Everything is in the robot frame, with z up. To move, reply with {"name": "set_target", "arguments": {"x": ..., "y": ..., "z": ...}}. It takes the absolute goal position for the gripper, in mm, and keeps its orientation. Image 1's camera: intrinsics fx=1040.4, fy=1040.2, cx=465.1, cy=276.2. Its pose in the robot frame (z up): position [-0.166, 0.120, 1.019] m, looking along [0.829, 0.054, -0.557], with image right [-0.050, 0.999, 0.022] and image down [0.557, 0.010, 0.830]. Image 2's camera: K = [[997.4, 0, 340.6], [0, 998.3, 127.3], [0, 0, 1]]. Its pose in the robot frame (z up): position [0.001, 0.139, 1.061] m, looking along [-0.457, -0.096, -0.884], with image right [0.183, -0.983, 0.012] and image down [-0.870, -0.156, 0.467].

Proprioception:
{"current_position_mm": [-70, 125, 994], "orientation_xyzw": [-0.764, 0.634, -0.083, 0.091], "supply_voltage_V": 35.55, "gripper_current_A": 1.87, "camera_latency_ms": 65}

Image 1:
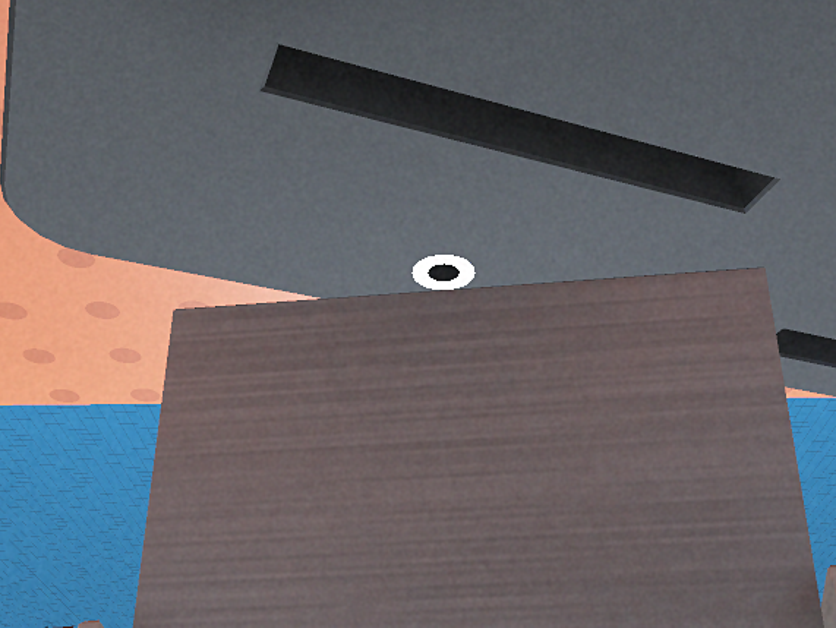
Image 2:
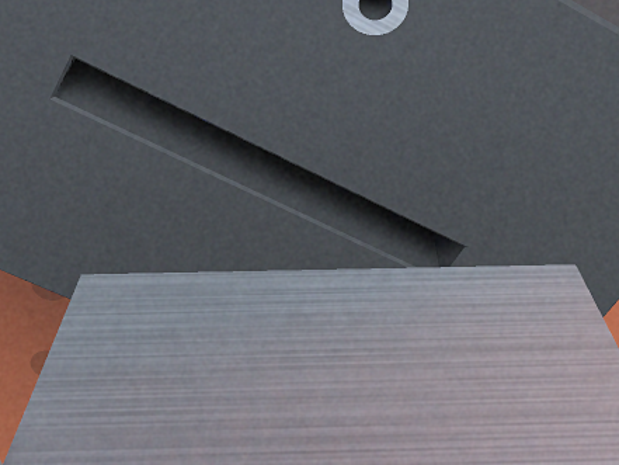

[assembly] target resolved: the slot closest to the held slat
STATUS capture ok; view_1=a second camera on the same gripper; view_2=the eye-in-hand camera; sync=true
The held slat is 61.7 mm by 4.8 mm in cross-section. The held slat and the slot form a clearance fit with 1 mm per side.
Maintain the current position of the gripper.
{"name": "set_target", "arguments": {"x": -70, "y": 125, "z": 994}}
